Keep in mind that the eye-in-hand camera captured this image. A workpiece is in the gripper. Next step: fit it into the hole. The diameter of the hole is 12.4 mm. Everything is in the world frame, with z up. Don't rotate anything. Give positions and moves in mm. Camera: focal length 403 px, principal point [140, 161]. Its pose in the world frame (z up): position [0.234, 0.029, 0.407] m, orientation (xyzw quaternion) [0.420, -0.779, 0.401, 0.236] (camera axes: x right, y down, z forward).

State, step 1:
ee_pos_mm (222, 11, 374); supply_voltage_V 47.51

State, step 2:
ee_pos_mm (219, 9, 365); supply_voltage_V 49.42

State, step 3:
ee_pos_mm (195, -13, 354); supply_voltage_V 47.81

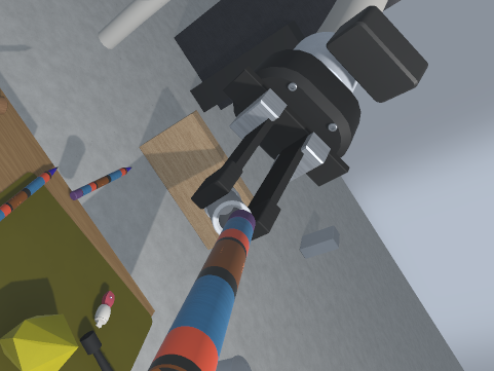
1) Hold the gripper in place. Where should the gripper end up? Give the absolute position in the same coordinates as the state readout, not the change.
(195, -13, 354)
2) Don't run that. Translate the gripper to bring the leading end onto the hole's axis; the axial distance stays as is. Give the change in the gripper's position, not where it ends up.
(1, 2, -3)
